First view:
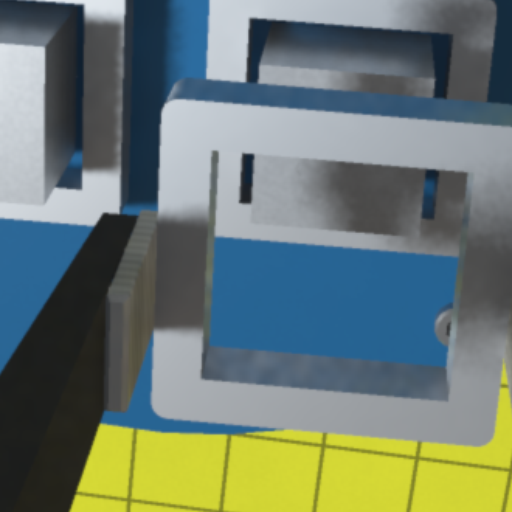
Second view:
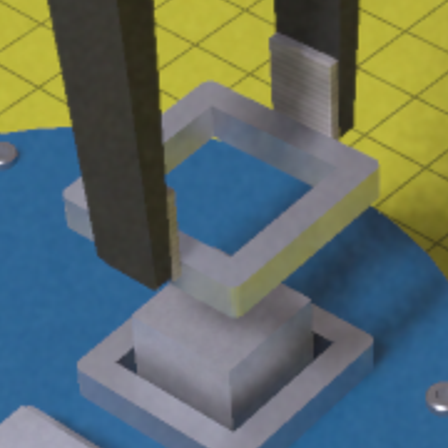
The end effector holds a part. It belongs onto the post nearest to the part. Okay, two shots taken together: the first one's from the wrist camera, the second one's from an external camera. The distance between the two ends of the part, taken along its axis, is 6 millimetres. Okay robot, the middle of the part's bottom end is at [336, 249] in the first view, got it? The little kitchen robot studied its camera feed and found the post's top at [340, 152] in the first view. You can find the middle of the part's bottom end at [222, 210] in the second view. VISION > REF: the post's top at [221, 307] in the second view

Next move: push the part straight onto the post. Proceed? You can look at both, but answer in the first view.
Yes. It's lined up and straight, so push it straight on.
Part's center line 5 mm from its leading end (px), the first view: [333, 272]
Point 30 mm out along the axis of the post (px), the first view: [329, 275]
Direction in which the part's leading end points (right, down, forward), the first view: [0.05, -0.29, 0.96]
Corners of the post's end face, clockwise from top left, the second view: [131, 315], [213, 246], [311, 299], [228, 371]
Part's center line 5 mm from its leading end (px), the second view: [220, 185]
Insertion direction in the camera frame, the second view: [0.11, 0.77, 0.63]
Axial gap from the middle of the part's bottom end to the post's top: 21 mm
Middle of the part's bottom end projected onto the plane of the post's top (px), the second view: [230, 310]
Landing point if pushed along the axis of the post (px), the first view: [343, 165]
